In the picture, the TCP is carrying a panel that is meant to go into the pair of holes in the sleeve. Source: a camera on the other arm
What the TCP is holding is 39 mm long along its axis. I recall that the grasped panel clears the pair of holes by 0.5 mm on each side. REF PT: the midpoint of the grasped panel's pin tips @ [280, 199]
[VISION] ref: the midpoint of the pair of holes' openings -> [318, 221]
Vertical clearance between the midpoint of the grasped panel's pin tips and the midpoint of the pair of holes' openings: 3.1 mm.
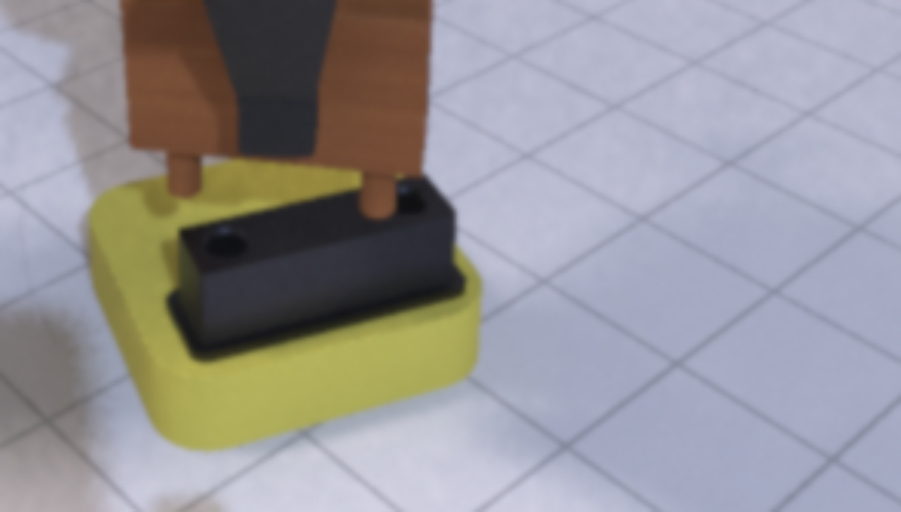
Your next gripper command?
Tilt the panel's tail end 7.7° farther from the camera, pivoting on its leading end. Twist it 30.1° counterclockwise, as seen from its tail end. Move the panel 5.9 mm right and 1.2 mm closer to the camera. Then push it straight in.
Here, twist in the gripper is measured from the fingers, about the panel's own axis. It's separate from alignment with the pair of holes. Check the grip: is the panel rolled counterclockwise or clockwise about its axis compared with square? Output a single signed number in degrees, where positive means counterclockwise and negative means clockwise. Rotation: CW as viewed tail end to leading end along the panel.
-4.6
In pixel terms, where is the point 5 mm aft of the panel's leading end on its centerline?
[280, 174]
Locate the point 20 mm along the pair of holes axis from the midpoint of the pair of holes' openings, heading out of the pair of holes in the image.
[320, 107]
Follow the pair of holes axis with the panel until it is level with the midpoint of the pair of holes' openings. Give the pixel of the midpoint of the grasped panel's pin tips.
[280, 216]
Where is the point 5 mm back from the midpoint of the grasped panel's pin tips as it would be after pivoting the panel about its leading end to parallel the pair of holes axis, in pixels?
[280, 171]
